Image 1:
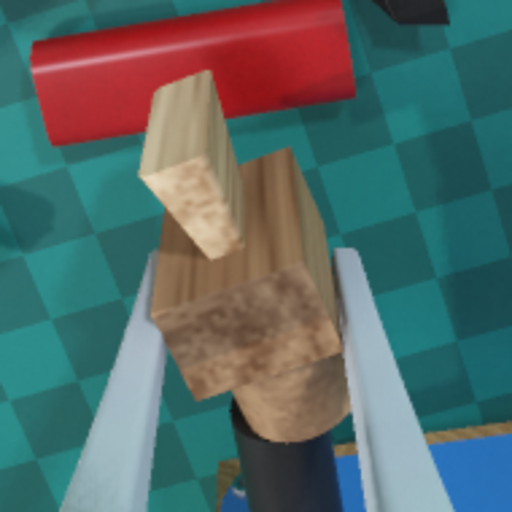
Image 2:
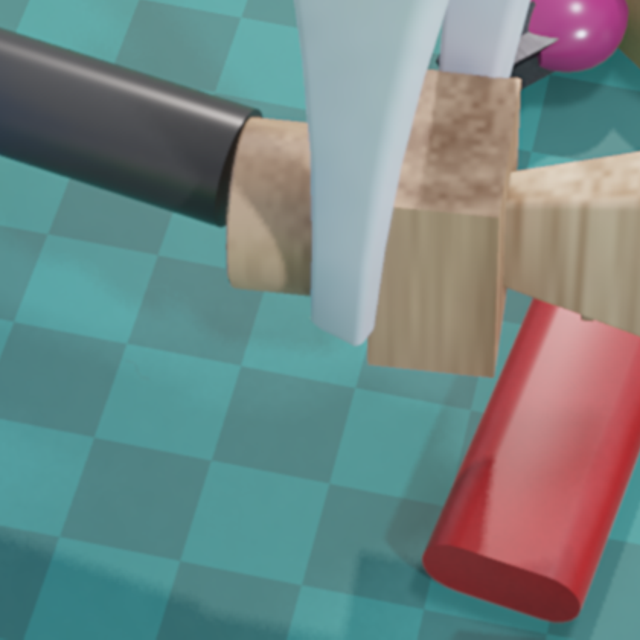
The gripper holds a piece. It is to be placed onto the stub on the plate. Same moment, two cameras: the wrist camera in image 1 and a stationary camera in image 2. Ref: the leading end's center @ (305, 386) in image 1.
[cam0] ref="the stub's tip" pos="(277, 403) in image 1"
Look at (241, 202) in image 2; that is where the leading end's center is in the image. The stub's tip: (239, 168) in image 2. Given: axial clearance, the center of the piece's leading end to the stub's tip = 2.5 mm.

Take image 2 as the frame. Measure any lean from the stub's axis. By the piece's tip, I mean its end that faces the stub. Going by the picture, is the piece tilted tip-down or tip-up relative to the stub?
tip-down

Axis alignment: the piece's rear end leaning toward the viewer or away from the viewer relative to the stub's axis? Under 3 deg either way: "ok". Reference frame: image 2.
Away

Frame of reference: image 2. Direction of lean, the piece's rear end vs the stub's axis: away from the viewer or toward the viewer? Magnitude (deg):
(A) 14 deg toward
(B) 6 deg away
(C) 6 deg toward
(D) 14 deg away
B

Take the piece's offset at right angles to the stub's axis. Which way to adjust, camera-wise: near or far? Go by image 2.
Far.

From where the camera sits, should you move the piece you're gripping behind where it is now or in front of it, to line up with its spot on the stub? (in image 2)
Behind

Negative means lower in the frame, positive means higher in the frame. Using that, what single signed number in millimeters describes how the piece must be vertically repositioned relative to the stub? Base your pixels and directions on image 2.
+4.0 mm
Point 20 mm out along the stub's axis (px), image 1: (257, 298)
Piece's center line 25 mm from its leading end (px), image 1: (248, 266)
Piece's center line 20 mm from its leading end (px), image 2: (399, 219)
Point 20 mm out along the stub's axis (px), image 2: (386, 215)
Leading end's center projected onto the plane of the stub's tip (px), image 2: (223, 196)
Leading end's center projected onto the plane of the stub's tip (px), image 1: (307, 399)
